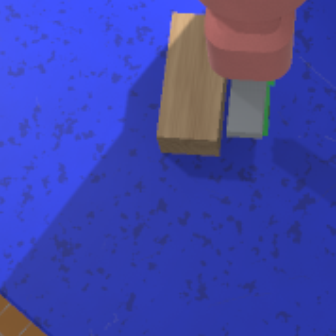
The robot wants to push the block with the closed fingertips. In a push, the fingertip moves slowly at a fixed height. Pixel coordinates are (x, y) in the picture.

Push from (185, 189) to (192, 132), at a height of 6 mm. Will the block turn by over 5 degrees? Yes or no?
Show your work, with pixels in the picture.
In the picture, it goes mostly up.
The center of mass is at (195, 83). Projected to the push's height, it's at (196, 87).
The push's line passes through the center of mass.
Pushing up, through the center of mass, slides it with almost no turn.
Answer: No
